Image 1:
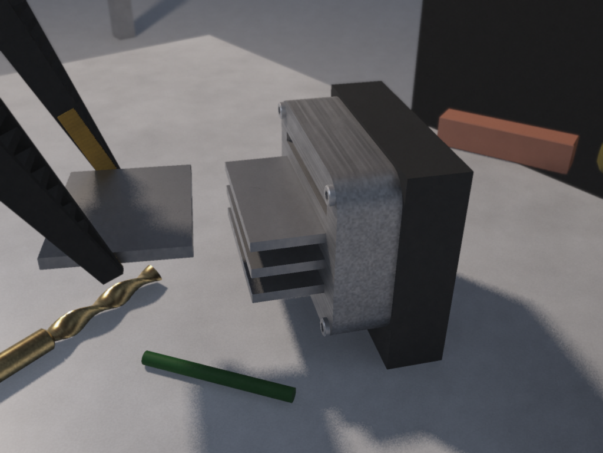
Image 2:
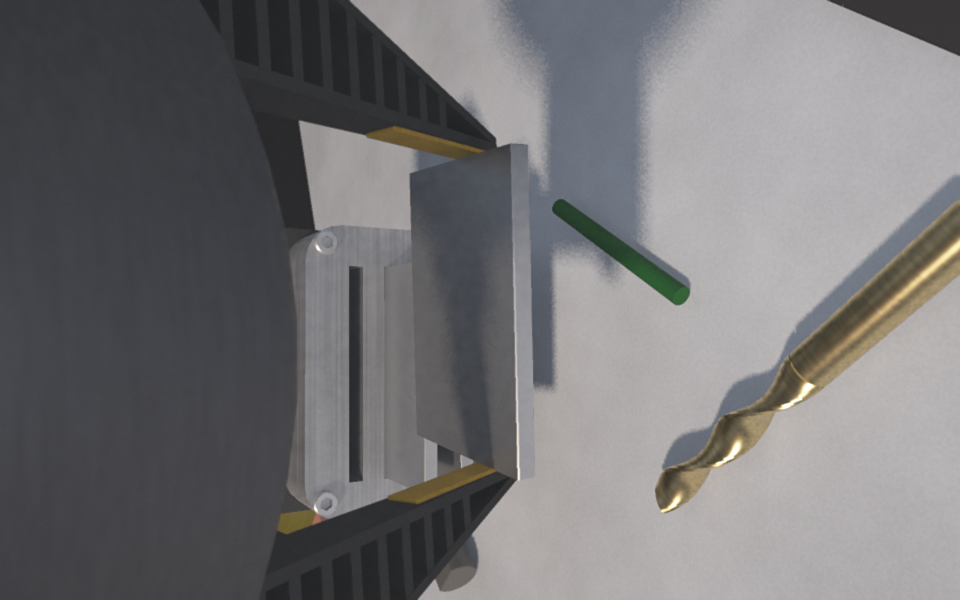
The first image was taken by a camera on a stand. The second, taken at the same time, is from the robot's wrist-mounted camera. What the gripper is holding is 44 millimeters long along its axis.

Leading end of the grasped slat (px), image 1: x=192, y=205
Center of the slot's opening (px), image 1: x=304, y=169
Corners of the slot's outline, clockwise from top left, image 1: x=286, y=131, x=326, y=205, x=326, y=216, x=286, y=140
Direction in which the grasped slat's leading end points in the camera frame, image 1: [0.99, -0.08, 0.14]
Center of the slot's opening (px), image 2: x=356, y=373
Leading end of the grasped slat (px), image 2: x=420, y=304
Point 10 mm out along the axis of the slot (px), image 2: x=369, y=374
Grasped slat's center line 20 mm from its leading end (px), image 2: x=460, y=308
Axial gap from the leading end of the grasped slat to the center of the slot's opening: 43.3 mm
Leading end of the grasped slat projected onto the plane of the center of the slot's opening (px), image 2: x=355, y=311
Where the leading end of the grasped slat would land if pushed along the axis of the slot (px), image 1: x=316, y=191
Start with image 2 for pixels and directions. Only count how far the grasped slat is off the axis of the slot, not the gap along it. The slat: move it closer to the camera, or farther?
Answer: Farther
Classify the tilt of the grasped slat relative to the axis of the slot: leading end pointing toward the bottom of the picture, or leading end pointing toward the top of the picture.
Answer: Up
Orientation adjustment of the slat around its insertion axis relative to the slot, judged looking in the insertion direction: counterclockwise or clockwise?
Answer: clockwise
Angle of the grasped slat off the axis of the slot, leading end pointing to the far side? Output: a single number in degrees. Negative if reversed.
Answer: 0
